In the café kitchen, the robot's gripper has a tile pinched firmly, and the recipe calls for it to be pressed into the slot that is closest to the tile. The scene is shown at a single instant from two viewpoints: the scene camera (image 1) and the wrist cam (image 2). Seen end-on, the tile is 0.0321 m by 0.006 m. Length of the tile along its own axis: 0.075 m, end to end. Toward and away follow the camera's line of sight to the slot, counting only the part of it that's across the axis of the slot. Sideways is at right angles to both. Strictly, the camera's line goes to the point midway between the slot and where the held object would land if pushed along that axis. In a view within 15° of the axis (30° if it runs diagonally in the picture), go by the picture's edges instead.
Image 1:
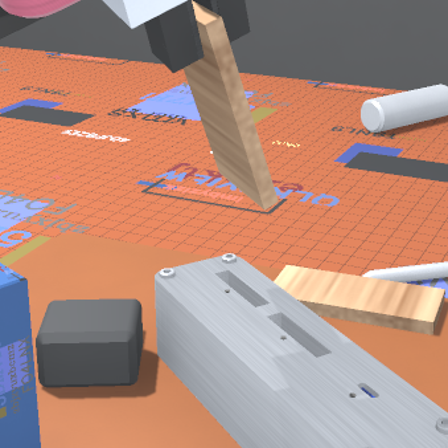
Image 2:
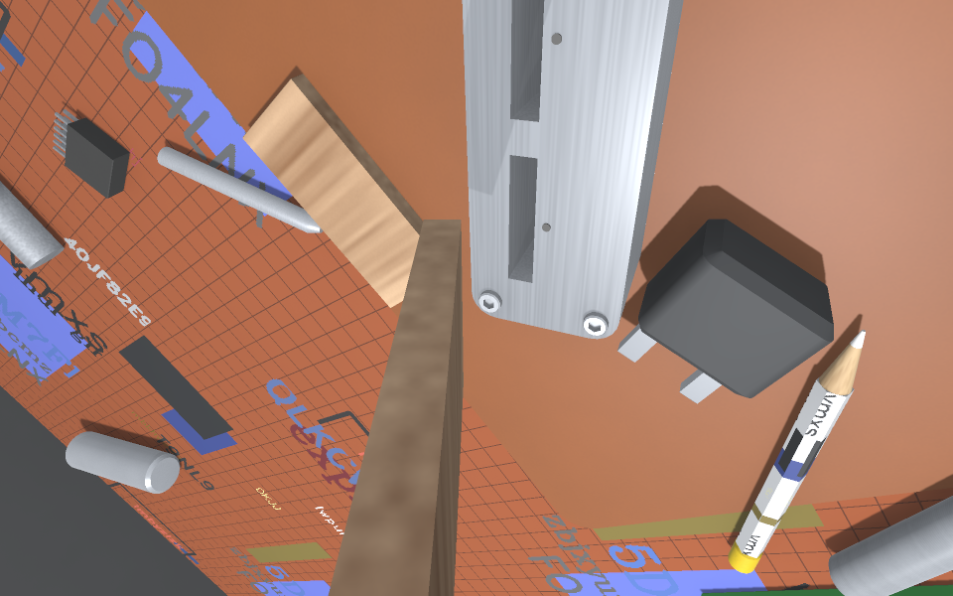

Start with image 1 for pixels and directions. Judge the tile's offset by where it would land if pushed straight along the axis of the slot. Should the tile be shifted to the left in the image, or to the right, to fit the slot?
It should be shifted to the left.
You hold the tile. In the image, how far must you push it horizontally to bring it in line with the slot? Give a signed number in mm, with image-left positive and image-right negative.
+2.6 mm
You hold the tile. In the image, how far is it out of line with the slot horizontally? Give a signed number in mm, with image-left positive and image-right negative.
-2.6 mm
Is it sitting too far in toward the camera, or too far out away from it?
Too far in toward the camera
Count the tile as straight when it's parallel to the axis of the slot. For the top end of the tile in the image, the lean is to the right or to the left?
left
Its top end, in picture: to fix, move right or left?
right
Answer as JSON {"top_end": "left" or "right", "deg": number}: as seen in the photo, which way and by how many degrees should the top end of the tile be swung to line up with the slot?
{"top_end": "right", "deg": 15}
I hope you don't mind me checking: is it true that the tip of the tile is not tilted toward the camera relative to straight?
Yes
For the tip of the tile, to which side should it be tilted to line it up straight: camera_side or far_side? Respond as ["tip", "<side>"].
["tip", "camera_side"]
